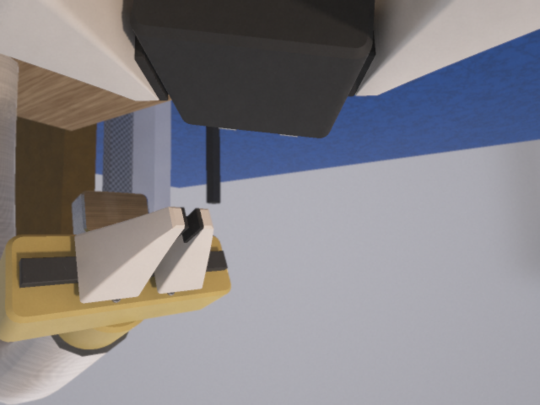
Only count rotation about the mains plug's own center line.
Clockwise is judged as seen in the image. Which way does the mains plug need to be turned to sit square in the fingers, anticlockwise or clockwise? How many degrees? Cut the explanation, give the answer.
8° anticlockwise
